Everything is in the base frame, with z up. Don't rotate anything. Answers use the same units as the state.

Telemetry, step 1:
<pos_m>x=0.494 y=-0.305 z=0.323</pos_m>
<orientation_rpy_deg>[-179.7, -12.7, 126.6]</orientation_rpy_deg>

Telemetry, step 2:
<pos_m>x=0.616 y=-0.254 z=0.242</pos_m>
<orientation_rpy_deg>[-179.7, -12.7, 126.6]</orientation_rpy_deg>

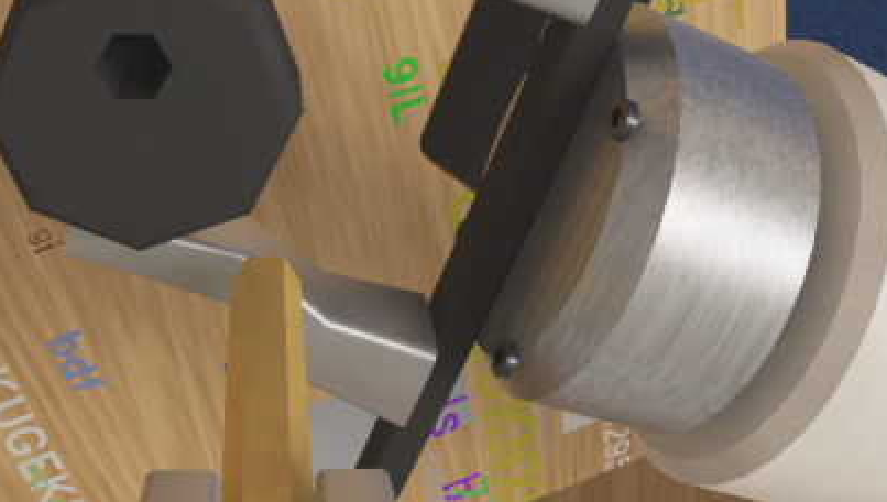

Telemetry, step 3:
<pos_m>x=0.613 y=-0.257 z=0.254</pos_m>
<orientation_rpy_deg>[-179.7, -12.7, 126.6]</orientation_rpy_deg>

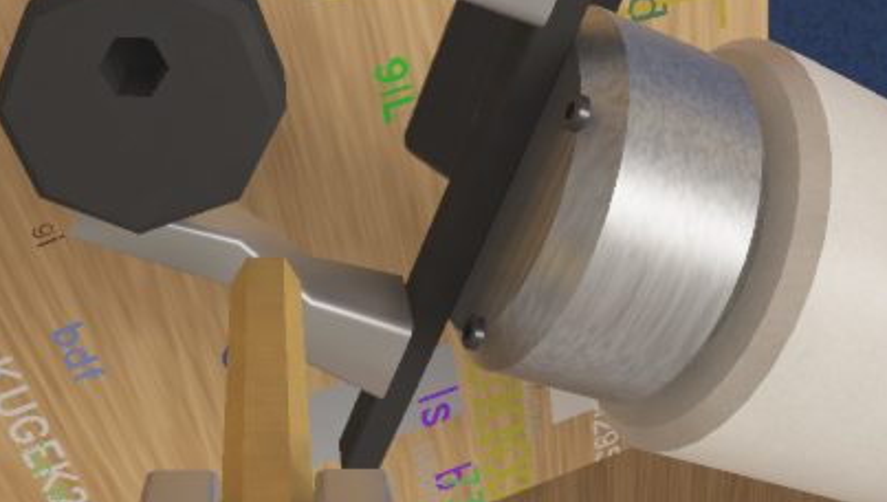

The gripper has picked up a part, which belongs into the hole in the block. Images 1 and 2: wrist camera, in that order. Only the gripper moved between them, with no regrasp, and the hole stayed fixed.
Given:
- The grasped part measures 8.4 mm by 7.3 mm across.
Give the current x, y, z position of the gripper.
x=0.613 y=-0.257 z=0.254
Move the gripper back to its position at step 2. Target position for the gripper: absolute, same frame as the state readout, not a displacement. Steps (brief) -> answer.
Now at x=0.613 y=-0.257 z=0.254
Move by x=0.003 y=0.003 z=-0.012
x: 0.613 + 0.003 = 0.616
y: -0.257 + 0.003 = -0.254
z: 0.254 - 0.012 = 0.242
Answer: x=0.616 y=-0.254 z=0.242
